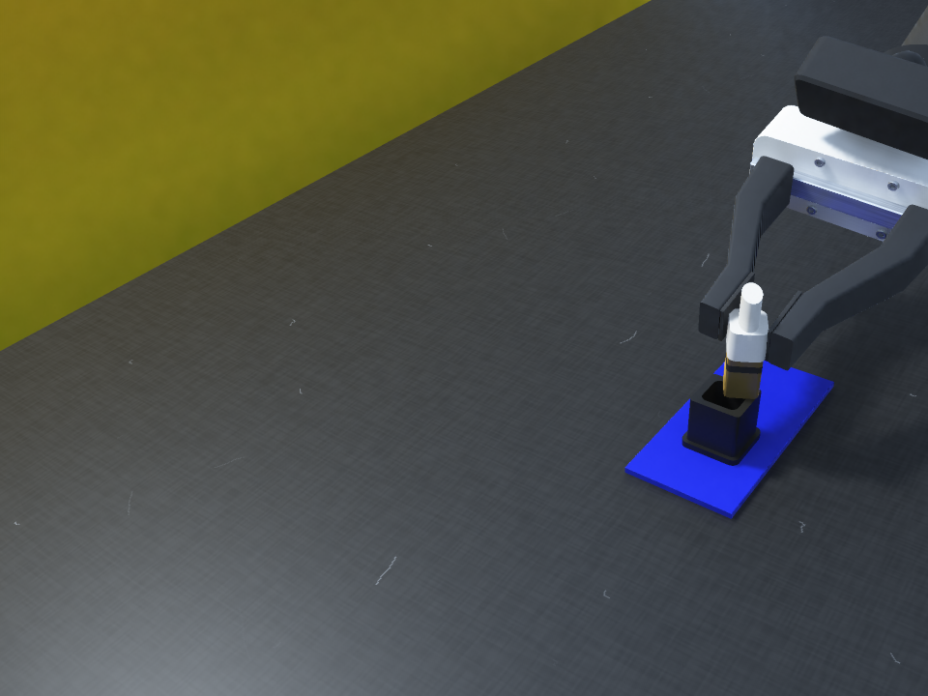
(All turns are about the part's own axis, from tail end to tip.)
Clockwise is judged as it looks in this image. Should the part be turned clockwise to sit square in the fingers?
yes
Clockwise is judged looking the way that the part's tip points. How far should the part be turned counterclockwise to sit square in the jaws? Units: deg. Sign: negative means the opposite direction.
-29
